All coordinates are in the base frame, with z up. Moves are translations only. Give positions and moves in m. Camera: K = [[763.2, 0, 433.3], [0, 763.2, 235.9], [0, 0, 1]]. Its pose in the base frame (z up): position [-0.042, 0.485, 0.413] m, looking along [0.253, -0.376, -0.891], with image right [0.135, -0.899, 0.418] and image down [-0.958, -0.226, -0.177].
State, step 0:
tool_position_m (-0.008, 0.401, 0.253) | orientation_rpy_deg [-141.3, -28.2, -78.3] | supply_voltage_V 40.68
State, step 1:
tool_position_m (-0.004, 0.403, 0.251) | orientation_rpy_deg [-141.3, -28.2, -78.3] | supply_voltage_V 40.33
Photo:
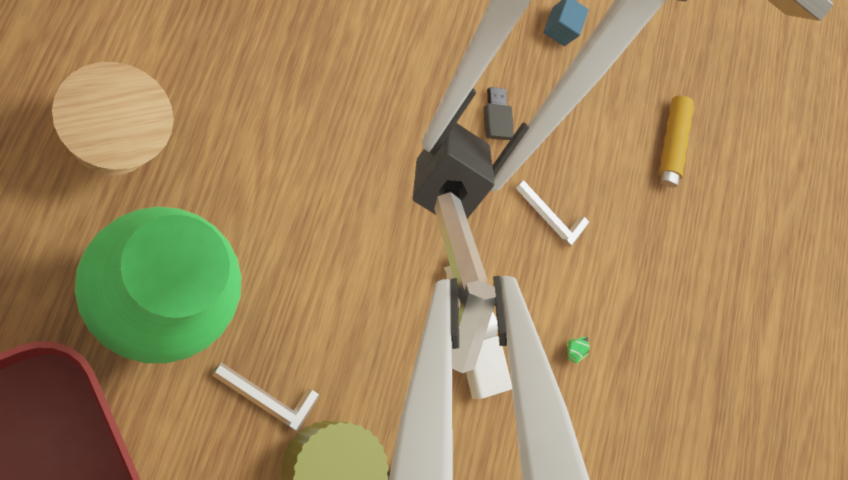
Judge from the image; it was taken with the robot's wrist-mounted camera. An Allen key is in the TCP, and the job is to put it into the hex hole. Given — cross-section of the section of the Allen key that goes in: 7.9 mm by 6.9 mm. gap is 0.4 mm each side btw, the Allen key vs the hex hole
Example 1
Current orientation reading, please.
[-141.3, -28.2, -78.3]
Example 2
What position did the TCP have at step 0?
(-0.008, 0.401, 0.253)
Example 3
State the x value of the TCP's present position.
-0.004 m
